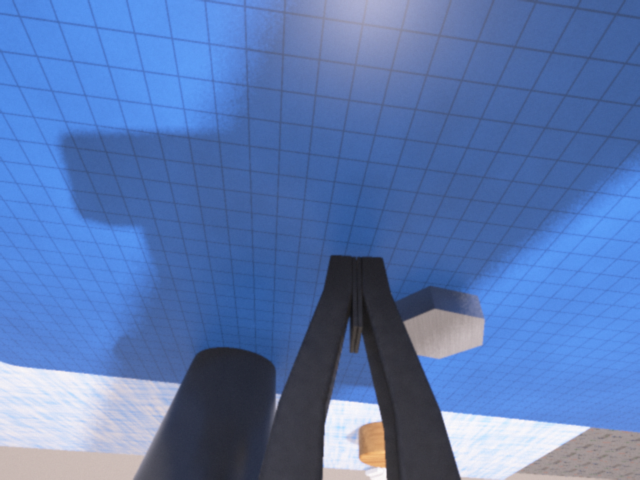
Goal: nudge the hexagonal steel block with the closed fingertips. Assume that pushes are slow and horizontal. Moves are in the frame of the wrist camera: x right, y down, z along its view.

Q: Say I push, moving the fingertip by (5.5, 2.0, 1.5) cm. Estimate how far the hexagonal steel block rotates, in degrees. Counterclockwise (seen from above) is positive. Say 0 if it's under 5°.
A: -47

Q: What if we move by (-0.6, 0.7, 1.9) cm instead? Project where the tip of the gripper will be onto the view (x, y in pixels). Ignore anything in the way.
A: (337, 280)

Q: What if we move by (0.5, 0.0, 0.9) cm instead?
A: (365, 269)
